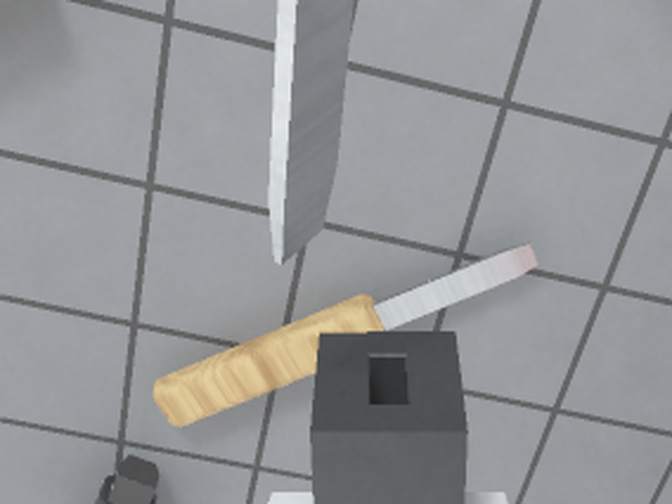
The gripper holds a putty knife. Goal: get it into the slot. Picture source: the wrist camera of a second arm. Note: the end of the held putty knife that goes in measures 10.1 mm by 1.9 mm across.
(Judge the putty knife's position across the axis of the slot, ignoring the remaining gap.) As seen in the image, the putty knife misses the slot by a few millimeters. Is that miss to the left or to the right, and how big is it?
To the left, 10.1 mm

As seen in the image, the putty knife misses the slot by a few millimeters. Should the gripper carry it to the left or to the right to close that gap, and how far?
To the right, 10.1 mm

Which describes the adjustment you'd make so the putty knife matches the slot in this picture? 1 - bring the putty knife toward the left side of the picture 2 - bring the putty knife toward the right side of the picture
2

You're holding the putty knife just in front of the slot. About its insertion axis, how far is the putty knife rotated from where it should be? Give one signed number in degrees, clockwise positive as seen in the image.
+31°

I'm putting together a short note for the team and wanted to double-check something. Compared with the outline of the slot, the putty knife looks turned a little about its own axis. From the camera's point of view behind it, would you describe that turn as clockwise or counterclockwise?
Clockwise

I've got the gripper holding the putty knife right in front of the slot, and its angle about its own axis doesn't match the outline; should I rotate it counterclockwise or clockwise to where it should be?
Rotate it 31° counterclockwise.

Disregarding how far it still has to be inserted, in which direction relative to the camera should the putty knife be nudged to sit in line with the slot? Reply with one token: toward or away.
away

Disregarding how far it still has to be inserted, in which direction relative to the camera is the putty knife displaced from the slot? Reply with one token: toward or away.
toward

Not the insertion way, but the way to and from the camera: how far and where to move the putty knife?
7.2 mm farther from the camera

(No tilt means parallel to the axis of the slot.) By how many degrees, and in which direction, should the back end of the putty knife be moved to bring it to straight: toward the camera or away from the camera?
16°, away from the camera

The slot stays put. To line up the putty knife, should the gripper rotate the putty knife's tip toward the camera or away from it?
Rotate the tip 16° toward the camera.

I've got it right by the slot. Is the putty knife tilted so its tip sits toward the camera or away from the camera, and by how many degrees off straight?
Tip away from the camera, 16°

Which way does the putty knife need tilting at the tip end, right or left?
Right

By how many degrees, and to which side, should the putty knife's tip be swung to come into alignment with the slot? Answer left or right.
6 degrees, right
